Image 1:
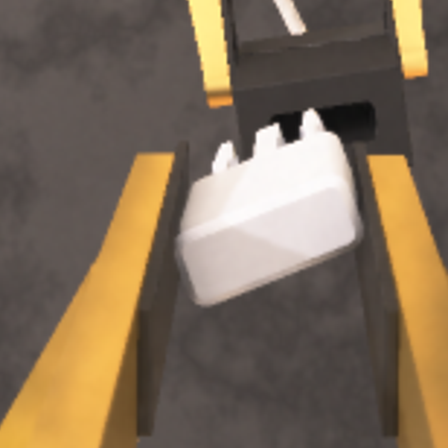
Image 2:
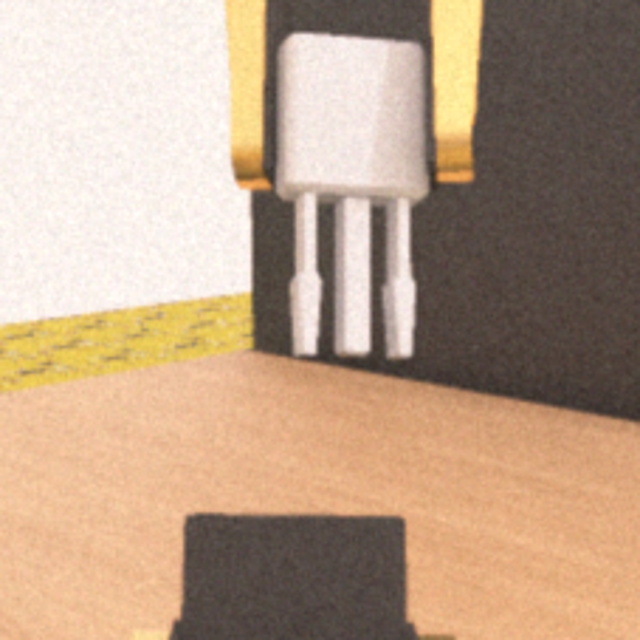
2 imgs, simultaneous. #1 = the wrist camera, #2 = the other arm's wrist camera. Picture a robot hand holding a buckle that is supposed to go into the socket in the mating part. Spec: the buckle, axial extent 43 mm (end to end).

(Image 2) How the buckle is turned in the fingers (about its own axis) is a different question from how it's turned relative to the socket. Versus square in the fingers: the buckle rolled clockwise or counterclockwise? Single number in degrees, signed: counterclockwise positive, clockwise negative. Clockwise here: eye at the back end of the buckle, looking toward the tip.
22
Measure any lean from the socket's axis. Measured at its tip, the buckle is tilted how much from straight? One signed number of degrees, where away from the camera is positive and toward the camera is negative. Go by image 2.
+4°
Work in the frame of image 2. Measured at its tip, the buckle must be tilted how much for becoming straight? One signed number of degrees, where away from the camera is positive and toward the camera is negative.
-4°
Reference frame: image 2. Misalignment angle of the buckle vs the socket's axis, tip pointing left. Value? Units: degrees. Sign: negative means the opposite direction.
0
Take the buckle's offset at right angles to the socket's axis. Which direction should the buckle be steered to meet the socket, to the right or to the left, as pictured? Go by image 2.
It should be steered to the left.
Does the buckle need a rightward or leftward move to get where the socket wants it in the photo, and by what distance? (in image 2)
Leftward, 7 mm
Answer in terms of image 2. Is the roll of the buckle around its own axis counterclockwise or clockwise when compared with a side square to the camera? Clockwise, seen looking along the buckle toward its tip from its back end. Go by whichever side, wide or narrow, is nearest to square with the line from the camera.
Counterclockwise
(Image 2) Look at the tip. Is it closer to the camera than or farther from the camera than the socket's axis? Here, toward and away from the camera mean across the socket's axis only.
Closer
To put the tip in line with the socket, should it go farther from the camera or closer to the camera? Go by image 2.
Farther
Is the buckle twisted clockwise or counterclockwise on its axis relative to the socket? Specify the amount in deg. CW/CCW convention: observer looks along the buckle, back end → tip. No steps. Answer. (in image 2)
Counterclockwise, 13°
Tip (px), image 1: [273, 144]
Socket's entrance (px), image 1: [323, 127]
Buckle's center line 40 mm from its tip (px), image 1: [268, 235]
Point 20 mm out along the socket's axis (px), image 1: [328, 169]
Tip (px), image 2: [352, 355]
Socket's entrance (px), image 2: [295, 514]
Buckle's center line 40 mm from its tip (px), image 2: [351, 64]
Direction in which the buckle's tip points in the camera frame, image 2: [-0.01, 0.98, -0.19]
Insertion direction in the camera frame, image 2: [-0.01, 0.97, -0.25]
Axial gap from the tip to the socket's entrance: 20 mm
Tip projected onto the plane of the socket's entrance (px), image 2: [352, 515]
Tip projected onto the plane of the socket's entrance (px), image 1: [274, 104]
